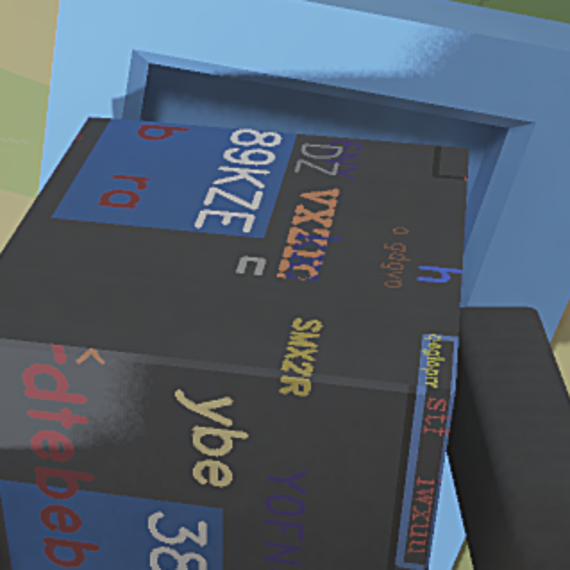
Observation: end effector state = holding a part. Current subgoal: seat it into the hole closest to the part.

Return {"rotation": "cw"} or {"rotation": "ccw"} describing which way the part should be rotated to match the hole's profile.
{"rotation": "cw"}
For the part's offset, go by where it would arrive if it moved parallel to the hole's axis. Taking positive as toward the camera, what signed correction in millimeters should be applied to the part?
-0.7 mm
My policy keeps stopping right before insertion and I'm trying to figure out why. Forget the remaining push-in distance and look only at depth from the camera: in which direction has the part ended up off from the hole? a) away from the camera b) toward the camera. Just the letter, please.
b
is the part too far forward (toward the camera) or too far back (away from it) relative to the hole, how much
too far forward, 0.7 mm
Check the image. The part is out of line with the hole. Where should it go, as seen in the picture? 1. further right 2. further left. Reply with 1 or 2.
1
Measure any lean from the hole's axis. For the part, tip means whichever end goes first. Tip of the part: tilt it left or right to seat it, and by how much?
Left by 11°
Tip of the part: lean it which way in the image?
Left
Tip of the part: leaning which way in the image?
Right
